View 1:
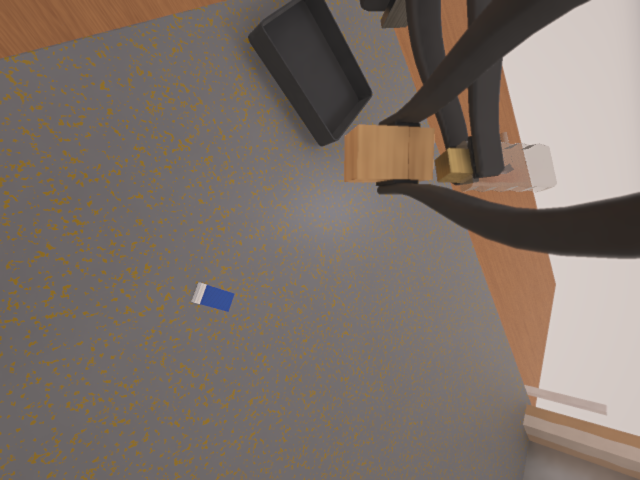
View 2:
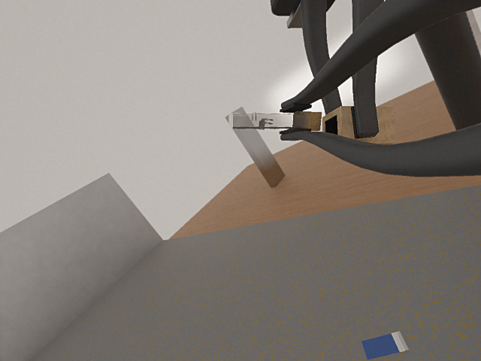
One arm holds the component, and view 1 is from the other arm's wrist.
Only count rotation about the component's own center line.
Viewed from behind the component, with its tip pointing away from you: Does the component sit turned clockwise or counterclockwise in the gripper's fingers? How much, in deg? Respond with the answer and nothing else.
Clockwise, 10.1°
